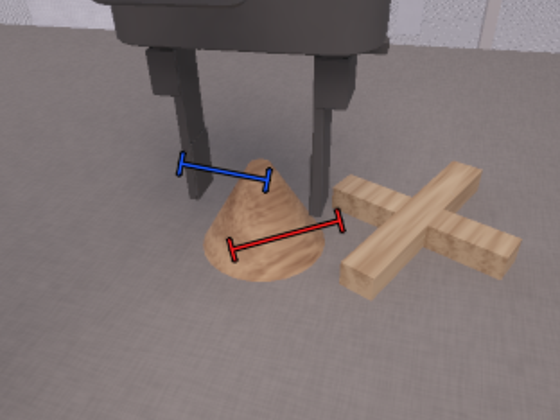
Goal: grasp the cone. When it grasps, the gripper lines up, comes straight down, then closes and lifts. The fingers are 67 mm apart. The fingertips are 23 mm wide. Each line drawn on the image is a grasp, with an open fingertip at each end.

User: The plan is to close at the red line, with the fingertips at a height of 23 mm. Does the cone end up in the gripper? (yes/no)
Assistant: no
